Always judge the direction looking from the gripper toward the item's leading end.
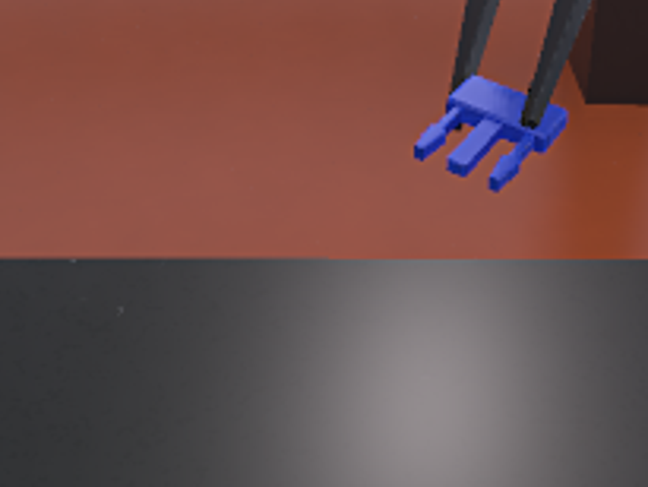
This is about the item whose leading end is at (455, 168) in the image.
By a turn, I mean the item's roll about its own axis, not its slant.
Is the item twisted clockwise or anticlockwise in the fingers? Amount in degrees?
anticlockwise, 28.8°
